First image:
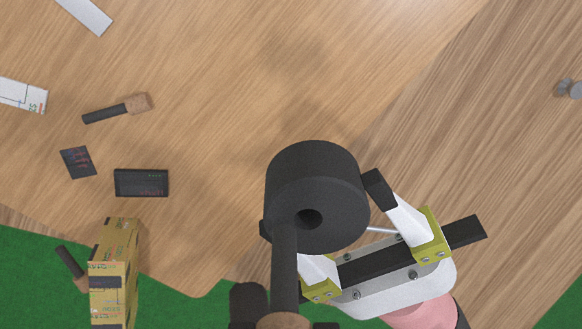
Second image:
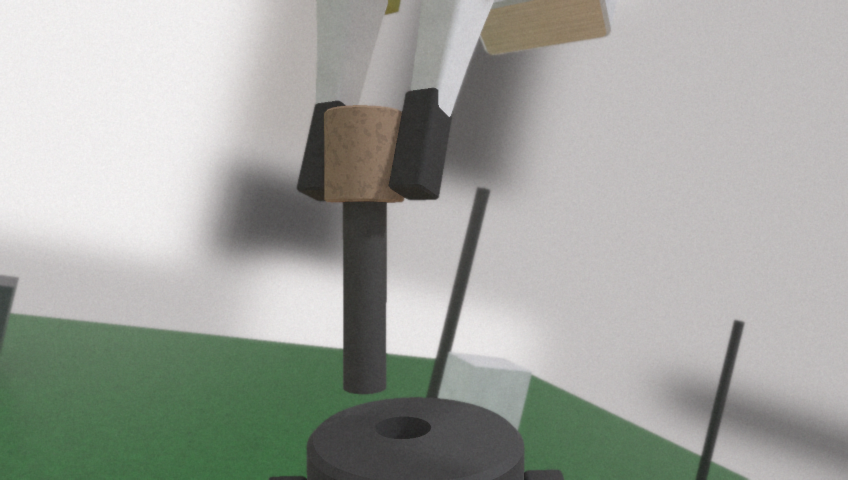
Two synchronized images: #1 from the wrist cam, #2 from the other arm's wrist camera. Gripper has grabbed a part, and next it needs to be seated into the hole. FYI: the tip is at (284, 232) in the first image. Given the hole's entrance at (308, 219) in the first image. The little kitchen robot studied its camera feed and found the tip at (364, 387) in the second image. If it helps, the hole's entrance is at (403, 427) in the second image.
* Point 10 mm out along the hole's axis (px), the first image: (309, 237)
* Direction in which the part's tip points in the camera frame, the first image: [0.00, -0.57, 0.82]
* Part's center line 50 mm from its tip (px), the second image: (364, 162)
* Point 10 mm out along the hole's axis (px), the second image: (402, 381)
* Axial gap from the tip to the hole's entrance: 7.1 mm
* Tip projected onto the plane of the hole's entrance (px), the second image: (365, 418)
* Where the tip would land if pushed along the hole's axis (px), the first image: (284, 220)
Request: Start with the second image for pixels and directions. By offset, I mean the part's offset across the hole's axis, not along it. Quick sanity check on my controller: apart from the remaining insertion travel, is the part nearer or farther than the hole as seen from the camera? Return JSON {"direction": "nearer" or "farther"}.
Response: {"direction": "farther"}
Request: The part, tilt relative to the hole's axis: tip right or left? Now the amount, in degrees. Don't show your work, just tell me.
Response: Left, 1 deg
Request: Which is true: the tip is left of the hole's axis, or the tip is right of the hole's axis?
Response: Left
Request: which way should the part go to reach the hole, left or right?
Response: right
